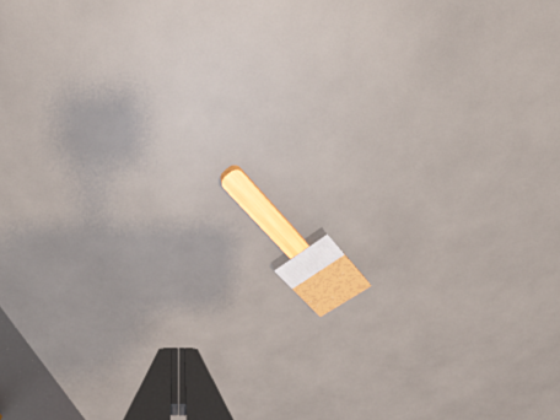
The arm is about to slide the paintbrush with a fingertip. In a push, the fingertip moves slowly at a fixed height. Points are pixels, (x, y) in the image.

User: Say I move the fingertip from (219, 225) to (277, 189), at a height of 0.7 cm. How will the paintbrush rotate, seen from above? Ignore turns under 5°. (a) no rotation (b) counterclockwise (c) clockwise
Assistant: c
